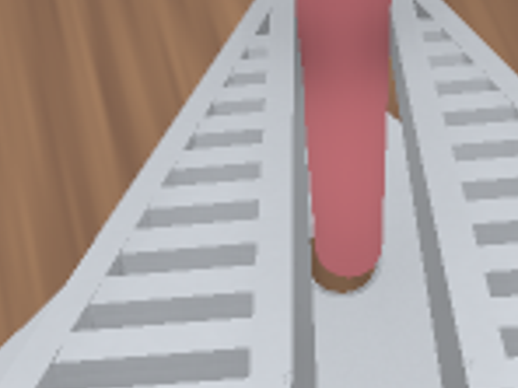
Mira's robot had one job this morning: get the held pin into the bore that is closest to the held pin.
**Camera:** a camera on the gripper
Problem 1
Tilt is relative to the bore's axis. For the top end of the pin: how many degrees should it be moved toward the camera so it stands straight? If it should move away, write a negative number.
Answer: +6°
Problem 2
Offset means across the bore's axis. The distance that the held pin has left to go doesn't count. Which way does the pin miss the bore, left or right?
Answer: right
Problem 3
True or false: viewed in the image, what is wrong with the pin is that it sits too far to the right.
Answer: True
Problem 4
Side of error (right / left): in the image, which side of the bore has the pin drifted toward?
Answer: Right
